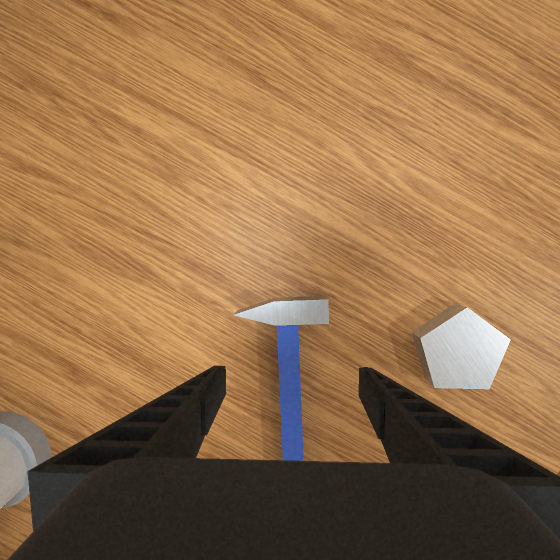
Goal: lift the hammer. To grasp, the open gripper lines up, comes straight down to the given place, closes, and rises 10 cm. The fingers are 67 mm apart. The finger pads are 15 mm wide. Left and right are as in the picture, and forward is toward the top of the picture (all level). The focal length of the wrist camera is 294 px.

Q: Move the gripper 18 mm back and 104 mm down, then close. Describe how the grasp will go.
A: The fingers miss it, and close on air.
